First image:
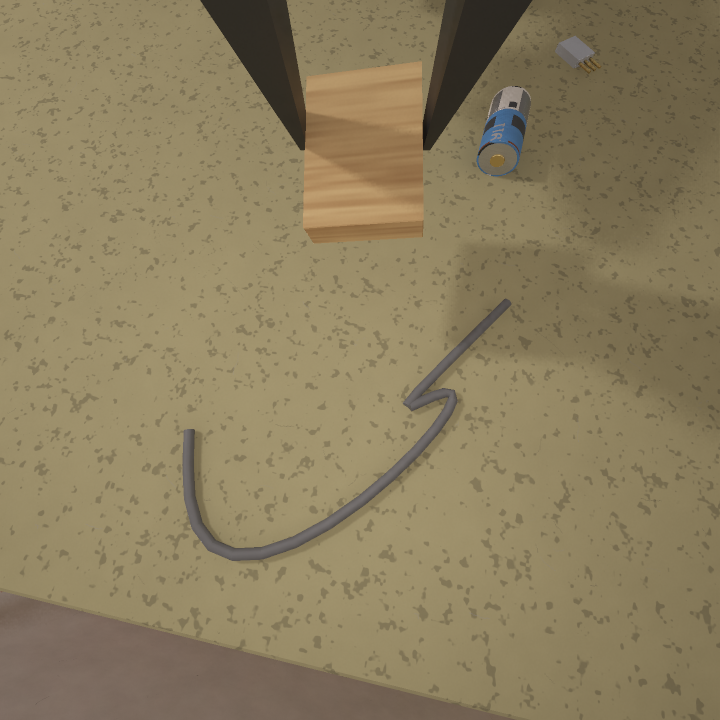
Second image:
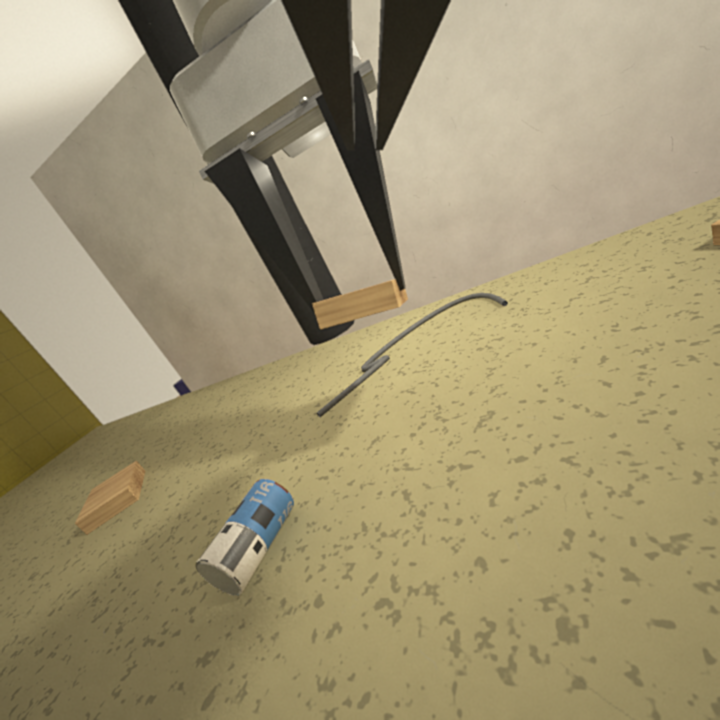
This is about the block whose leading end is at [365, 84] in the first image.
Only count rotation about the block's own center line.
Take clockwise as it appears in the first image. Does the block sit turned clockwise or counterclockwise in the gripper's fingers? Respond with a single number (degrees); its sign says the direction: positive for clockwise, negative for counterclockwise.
-8

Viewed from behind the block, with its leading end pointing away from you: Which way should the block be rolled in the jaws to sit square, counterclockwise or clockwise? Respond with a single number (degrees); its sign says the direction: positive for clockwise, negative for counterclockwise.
8

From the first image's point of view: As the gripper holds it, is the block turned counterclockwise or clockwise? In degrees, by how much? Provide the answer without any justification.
counterclockwise, 8 deg
